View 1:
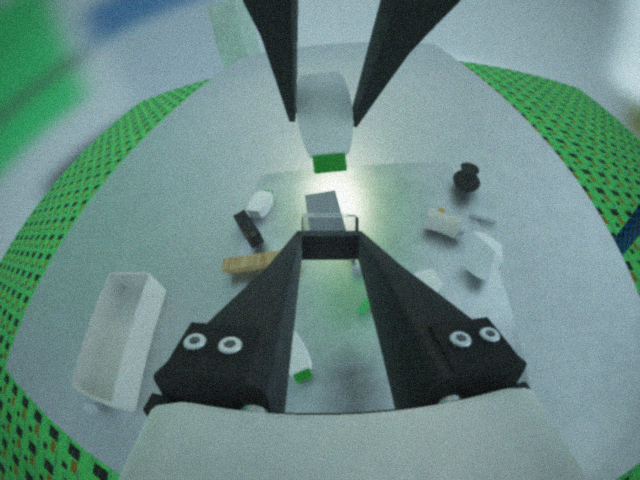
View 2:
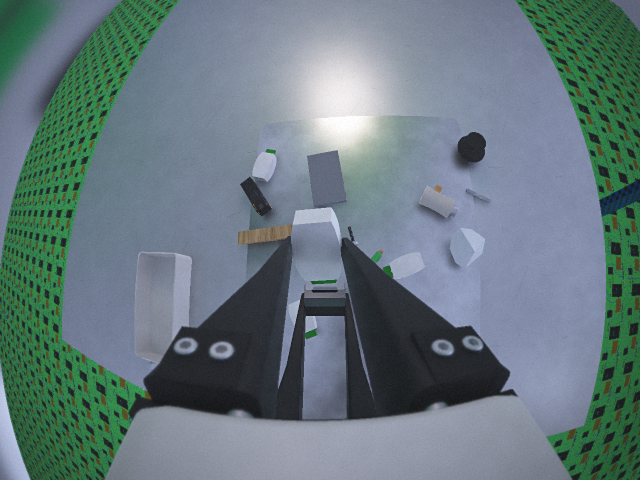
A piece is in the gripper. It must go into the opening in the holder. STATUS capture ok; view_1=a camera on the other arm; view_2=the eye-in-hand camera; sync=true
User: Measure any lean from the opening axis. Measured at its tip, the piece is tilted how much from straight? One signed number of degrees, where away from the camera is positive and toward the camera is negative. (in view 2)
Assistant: -3°
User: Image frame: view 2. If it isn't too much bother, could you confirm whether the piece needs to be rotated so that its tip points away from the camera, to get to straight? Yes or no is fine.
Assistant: Yes
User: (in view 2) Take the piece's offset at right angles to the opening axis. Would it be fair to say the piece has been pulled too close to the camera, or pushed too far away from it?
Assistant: pulled
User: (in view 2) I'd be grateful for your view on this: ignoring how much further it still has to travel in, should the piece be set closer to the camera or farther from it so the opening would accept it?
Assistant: farther
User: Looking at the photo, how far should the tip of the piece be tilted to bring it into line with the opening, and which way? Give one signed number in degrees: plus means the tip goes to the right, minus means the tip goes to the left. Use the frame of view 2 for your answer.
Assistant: -6°
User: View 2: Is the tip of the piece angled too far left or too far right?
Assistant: Too far right
